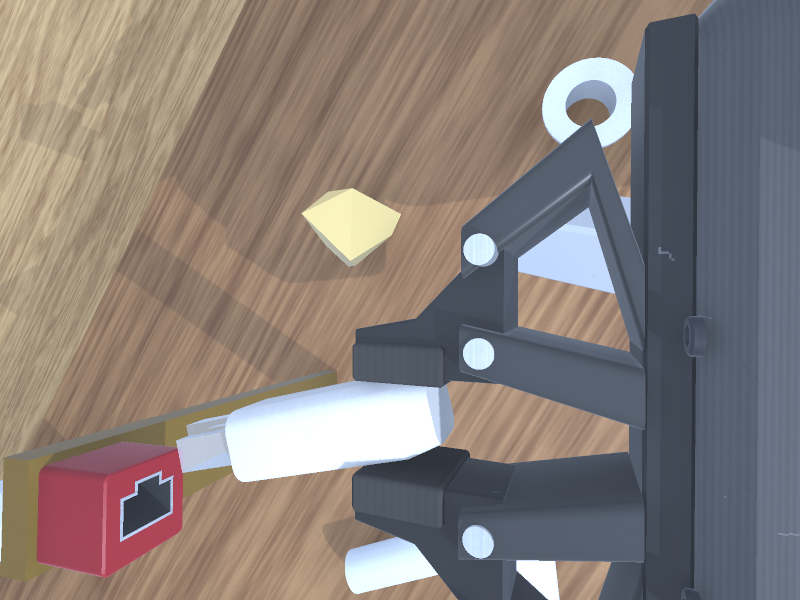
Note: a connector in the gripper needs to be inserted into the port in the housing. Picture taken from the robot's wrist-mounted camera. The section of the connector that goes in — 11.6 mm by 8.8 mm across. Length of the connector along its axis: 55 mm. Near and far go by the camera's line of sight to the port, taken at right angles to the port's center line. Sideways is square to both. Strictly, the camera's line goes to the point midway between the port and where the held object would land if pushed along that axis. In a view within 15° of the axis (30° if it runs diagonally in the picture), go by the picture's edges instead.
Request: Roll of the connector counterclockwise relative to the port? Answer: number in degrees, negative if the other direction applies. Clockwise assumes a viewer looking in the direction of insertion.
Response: +2

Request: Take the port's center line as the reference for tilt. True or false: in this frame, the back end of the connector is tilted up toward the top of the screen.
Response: True

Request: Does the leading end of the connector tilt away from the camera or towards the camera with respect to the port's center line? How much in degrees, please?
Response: 7° away

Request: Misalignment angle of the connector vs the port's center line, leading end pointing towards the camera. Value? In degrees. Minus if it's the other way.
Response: -7

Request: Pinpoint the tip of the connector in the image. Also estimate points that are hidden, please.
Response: (199, 447)

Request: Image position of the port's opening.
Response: (148, 506)

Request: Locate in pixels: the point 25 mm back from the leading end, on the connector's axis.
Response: (297, 430)

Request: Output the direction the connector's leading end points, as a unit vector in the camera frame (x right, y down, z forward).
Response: [-0.92, 0.24, 0.30]

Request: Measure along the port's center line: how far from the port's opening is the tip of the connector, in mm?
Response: 9.4 mm

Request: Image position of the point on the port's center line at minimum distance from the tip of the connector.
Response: (184, 512)

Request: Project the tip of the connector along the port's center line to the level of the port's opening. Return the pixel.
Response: (164, 444)
